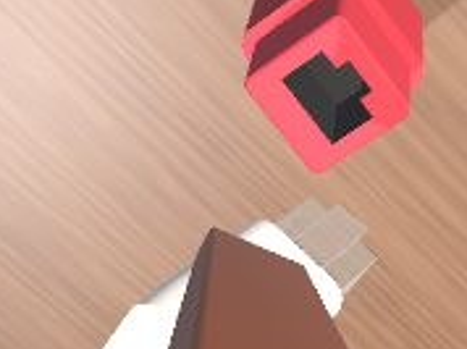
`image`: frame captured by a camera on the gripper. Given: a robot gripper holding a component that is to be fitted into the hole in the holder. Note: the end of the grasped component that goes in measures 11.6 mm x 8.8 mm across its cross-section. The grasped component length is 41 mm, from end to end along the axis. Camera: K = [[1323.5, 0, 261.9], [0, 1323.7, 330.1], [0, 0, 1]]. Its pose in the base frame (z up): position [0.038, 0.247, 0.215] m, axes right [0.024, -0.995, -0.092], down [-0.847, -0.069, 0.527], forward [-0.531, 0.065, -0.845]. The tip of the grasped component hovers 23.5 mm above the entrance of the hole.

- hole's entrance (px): [327, 98]
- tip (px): [331, 242]
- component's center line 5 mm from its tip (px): [315, 256]
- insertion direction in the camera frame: [0.09, -0.53, 0.84]
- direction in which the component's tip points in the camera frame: [0.47, -0.39, 0.79]
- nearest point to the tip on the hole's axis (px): [317, 168]
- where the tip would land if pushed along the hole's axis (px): [339, 167]

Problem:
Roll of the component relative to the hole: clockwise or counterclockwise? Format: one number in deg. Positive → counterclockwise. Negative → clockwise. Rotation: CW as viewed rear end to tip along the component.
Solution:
+19

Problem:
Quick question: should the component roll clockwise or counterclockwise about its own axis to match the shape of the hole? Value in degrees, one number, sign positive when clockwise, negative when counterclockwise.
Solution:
+19

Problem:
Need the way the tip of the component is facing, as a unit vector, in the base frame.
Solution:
[-0.07, -0.38, -0.92]

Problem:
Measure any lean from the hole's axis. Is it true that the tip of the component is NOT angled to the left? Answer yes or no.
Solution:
yes

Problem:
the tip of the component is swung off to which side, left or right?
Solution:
right

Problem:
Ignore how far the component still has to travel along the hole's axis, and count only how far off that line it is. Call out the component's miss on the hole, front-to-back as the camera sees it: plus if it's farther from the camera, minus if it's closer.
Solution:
+10 mm

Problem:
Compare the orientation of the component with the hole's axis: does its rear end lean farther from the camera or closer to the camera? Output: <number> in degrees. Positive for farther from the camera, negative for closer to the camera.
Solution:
-3

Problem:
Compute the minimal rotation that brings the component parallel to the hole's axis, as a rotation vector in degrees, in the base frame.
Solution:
[23, -4, 0]
